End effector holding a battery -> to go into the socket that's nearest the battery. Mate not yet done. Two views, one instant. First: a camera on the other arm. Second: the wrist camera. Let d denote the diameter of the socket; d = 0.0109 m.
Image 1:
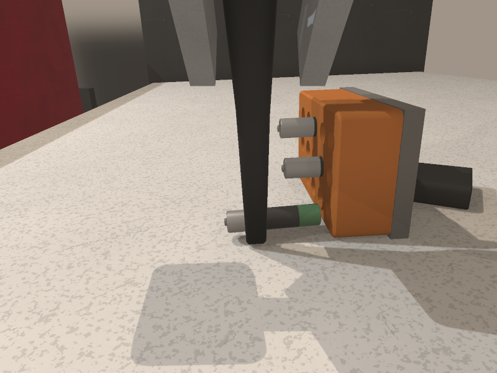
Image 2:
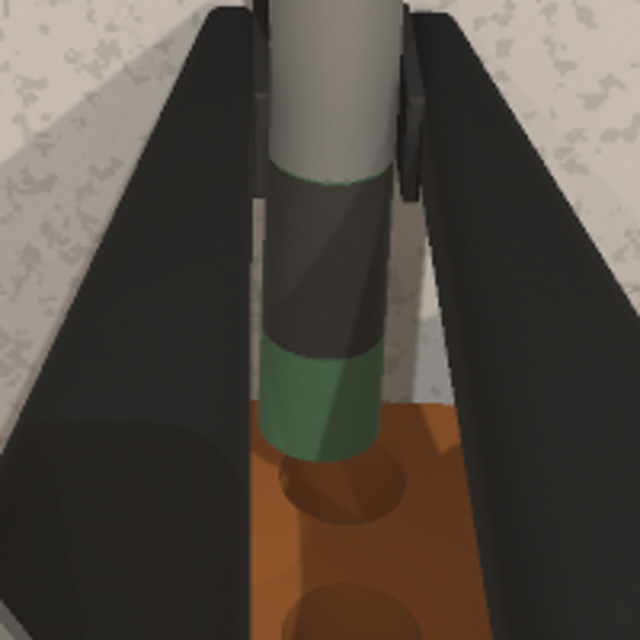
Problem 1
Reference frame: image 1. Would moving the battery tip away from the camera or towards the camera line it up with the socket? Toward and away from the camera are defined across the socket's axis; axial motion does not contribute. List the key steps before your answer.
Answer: Image 1: tip at [318, 214], socket at [328, 210]
Image 2: tip at [318, 423], socket at [342, 477]
Let g be the gap along the axis, d the offset away from image 1's camera, and s the offset downward in image 1
s ≈ 1.5 mm
In image 1 it looks 4.4 mm out along the axis: 0.97 g + 0.24 d = 4.4
In image 2 it looks -2.2 mm across the axis (right is positive): 0.87 d - 0.5 s = -2.2
Solving: g = 4.9 mm, d = -1.7 mm
=> Away
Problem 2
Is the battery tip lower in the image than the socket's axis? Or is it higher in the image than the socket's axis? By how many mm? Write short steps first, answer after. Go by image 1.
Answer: Tip at [318, 214], socket at [328, 210]
Gap along the axis ≈ 5.0 mm
Pushed straight in, it lands at [329, 213]
Its miss has a component of 3.1 px down in the image
Scale that way ≈ 2.08 px/mm
Offset = 3.1 / 2.08 = 1.5 mm
=> 1.5 mm lower
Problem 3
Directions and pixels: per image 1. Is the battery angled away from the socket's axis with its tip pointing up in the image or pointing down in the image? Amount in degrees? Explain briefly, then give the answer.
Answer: Tip at [318, 214]
30 mm back along its center line: [256, 219]
If it were straight, that would be at [256, 217]
The difference has a component of 2.0 px down in the image
At about 2.11 px/mm, that's 2.0 / 2.11 = 0.9 mm
Its rear end leans asin(0.9 / 30) = 2° that way, so its tip points up in the image
=> 2° up
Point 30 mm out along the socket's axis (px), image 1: [266, 213]
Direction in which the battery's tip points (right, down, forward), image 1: [1.00, -0.08, 0.02]
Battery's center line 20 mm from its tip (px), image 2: [327, 218]
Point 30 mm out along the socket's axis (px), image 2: [358, 175]
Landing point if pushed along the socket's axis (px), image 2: [316, 471]
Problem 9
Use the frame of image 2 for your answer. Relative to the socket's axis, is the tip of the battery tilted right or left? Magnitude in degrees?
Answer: 0°
